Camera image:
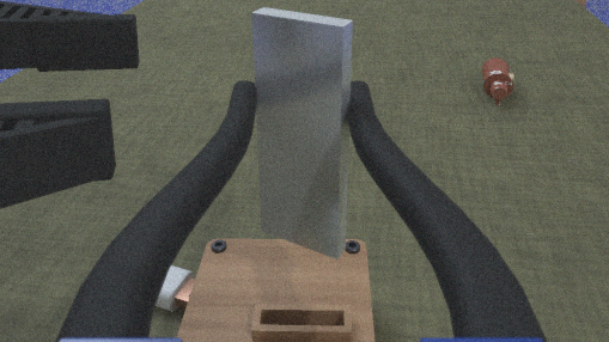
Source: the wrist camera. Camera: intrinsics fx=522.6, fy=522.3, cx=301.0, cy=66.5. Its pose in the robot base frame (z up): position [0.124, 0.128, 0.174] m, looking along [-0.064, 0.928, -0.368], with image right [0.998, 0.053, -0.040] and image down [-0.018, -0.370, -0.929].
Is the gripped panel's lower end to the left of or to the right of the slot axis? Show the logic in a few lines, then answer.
Tip at (302, 239), slot at (302, 317)
Gap along the axis ≈ 27.4 mm
Pushed straight in, it lands at (305, 306)
Its miss has a component of 4.2 px right
Scale that way ≈ 3.07 px/mm
Offset = 4.2 / 3.07 = 1.4 mm
Answer: right
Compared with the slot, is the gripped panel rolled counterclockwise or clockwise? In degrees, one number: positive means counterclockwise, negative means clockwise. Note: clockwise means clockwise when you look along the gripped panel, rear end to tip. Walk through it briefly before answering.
Across its tip, its midline runs from (266, 226) to (341, 254)
Matched to the slot, that would run from (259, 238) to (345, 241)
So it's rolled about 26° clockwise
Answer: -26
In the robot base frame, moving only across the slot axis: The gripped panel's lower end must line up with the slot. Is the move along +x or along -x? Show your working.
Move right ≈ -1.4 mm, along [1.00, 0.09, 0.00]
Move to the far side ≈ -4.2 mm, along [-0.09, 1.00, 0.00]
x: -1.4 × 1.0 + -4.2 × -0.09 = -1.0 mm
Answer: -x
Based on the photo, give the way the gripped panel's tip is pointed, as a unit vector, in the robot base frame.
[-0.03, 0.00, -1.00]
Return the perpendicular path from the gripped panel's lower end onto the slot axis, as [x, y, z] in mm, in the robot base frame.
[-1.0, -4.3, 0.0]
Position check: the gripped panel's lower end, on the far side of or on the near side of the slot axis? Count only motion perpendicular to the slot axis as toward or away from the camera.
far side
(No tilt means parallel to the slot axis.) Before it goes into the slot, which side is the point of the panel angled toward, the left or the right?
It's angled toward the left.
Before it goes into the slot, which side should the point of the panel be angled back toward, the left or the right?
It should be angled back toward the right.
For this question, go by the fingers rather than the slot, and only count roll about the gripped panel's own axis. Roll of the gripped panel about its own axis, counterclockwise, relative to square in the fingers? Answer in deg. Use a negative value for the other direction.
-29
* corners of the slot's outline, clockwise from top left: (261, 309), (343, 310), (344, 325), (259, 324)
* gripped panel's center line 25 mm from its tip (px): (302, 171)
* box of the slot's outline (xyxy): [259, 309, 344, 325]
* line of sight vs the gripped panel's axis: 50°
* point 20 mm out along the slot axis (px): (299, 268)
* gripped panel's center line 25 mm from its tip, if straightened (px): (299, 171)
